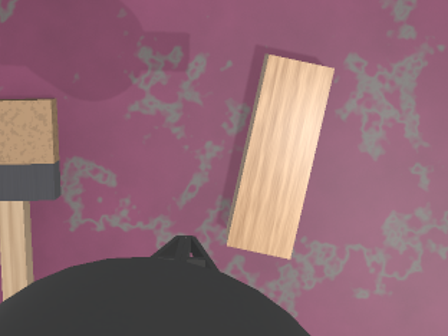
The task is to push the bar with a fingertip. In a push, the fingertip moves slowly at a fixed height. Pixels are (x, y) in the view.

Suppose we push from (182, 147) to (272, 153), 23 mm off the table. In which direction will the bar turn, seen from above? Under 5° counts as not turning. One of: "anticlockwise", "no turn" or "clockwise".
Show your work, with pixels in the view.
In the view, it goes mostly right.
The center of mass is at (277, 153).
The push's line passes through the center of mass.
Pushing right, through the center of mass, slides it with almost no turn.
Answer: no turn
